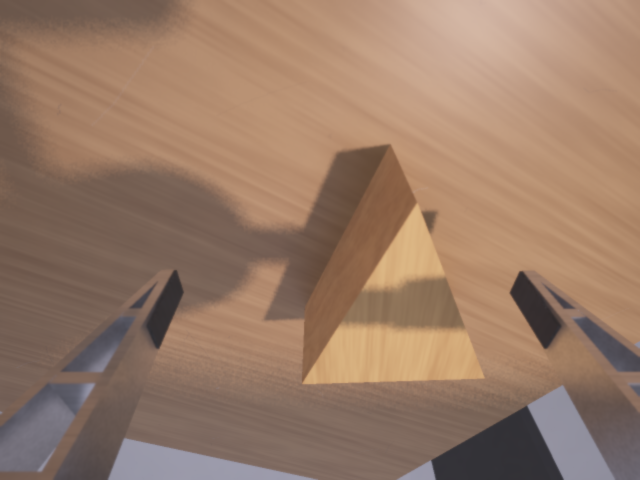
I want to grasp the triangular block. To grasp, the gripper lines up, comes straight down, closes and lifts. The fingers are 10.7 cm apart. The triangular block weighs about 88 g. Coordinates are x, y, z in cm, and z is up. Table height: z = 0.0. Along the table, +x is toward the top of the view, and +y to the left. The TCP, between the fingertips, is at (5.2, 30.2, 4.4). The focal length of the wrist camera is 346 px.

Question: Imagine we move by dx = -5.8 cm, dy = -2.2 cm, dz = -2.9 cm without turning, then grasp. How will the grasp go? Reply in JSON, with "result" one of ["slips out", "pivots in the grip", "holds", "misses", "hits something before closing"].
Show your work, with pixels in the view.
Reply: Open fingertips: (273, 327) and (493, 327)
Their height above the table: 1.6 cm
Way in: clear.
The fingers overlap it by 2.8 cm from their tips.
Width at the pads: 7.6 cm
Once gripped, the pads press on it head-on.
Weight: about 88 g
Center of mass: (389, 295), 2.8 cm horizontally from the middle of where it's gripped
The pads can hold that.
Answer: {"result": "holds"}

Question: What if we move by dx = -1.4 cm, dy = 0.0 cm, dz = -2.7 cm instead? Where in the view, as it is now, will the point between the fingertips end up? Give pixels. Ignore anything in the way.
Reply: (340, 260)

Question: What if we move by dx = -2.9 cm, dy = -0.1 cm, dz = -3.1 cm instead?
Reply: (342, 280)
